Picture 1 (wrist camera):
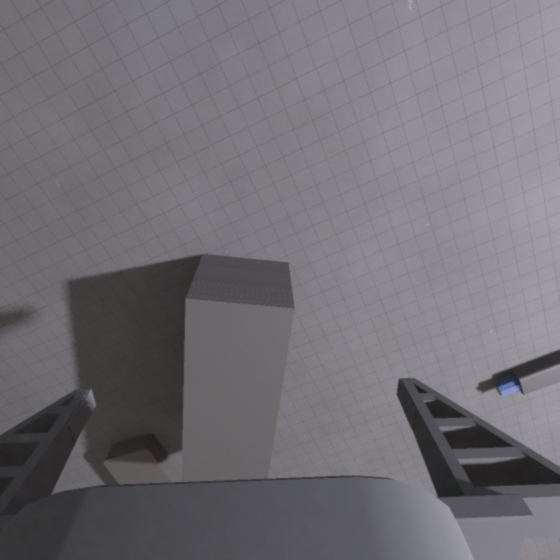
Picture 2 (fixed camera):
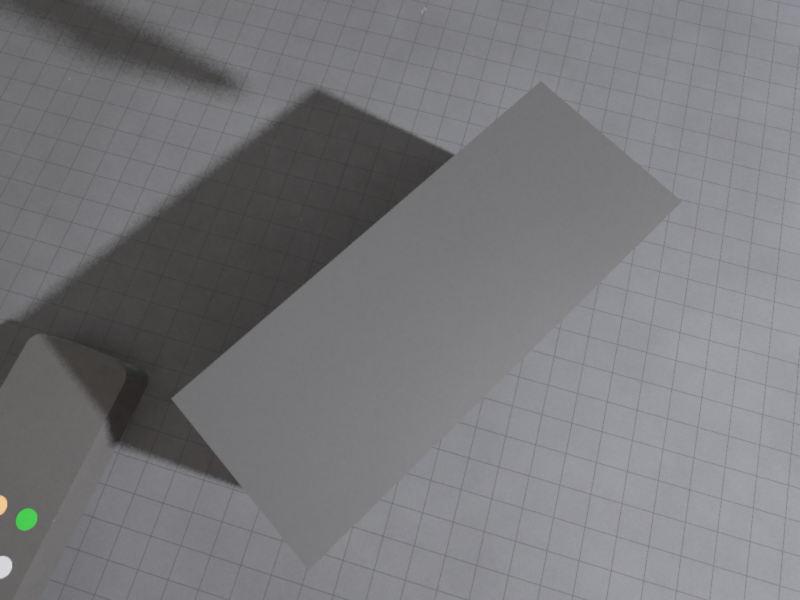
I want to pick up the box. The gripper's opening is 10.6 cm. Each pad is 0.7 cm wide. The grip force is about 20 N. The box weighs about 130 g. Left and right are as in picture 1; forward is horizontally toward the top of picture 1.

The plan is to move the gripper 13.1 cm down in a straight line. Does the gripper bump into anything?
Yes.
